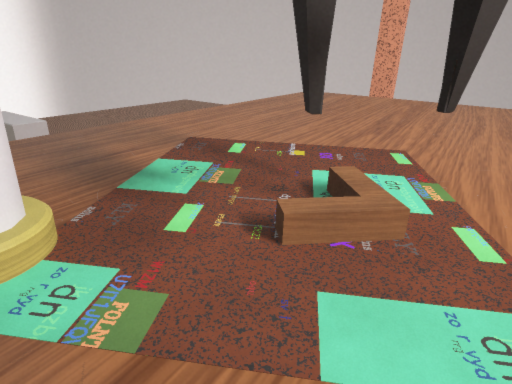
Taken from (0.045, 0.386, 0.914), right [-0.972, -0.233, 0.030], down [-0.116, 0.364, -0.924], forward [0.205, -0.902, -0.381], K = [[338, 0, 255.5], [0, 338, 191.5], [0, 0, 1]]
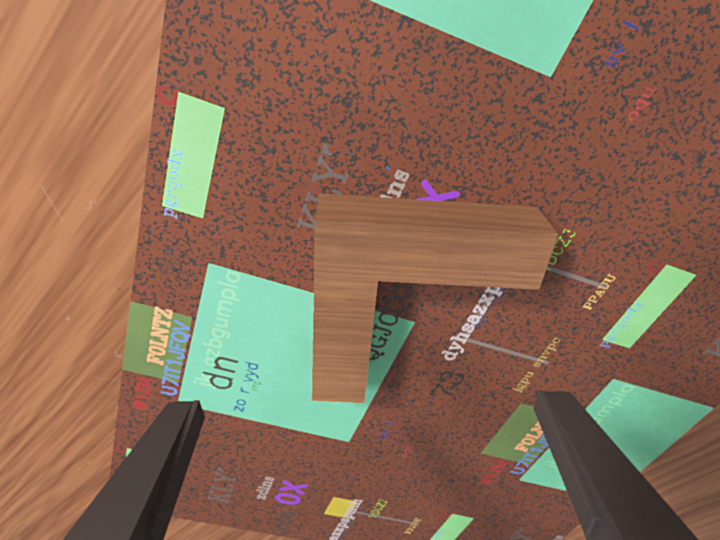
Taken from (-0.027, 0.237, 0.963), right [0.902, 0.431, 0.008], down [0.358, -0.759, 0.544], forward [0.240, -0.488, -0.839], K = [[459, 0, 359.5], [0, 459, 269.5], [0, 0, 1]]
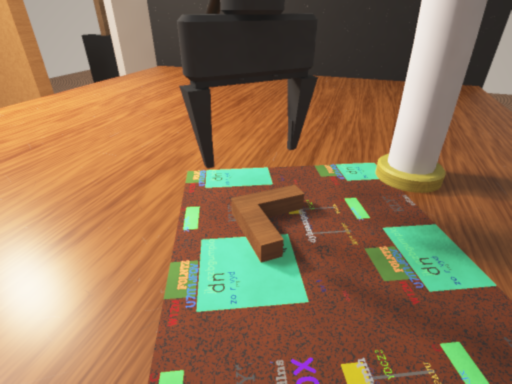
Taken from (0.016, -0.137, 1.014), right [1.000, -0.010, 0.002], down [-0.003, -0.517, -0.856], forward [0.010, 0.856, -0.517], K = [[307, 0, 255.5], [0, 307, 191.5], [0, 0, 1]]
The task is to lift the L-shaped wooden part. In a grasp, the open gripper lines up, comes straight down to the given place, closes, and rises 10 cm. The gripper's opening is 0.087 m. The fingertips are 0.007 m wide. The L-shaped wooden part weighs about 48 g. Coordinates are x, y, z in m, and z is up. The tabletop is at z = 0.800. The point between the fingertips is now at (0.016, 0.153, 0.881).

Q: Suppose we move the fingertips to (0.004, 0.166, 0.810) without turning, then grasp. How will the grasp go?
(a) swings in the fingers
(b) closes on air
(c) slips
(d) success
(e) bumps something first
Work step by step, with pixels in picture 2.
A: Open fingertips: (234, 225) and (467, 218)
Their height above the table: 0.010 m
Way in: a finger hits the L-shaped wooden part at (476, 228).
Answer: e

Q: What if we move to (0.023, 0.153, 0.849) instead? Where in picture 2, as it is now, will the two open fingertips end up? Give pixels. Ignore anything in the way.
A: (250, 336) and (520, 329)

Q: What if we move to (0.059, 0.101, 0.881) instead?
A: (286, 537) and (542, 531)
